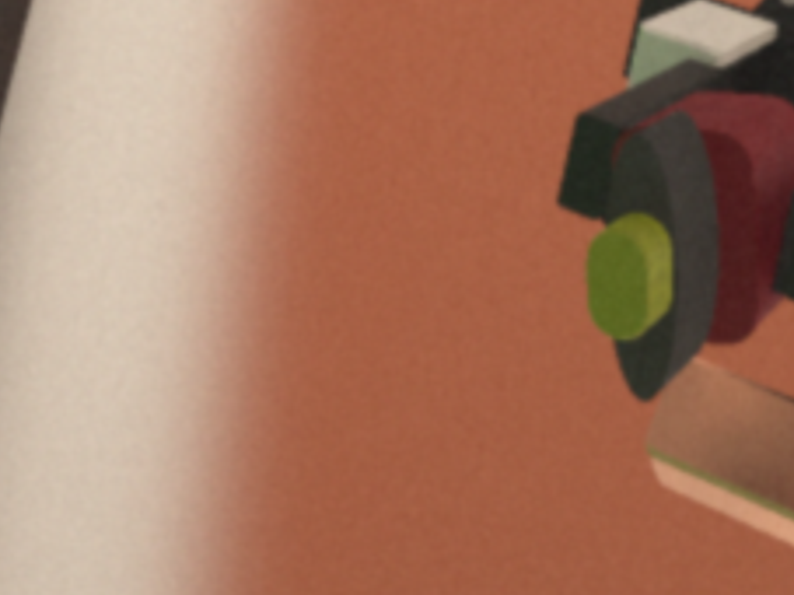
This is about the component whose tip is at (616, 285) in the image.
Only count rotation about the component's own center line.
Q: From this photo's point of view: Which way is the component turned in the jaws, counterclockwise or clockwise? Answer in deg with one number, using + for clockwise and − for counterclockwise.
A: -15
